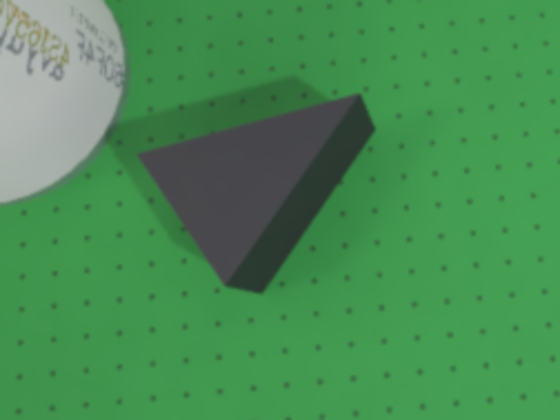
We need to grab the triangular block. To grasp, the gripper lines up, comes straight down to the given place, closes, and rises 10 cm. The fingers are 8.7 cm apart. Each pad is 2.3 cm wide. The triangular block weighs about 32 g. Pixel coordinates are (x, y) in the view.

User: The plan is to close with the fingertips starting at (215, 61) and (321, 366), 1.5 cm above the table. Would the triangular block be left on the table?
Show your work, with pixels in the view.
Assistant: Way in: clear.
The fingers overlap it by 2.1 cm from their tips.
Width at the pads: 3.6 cm
Once gripped, the pads press on it head-on.
Weight: about 32 g
Center of mass: (259, 189), 0.2 cm horizontally from the middle of where it's gripped
The pads can hold that.
Answer: No
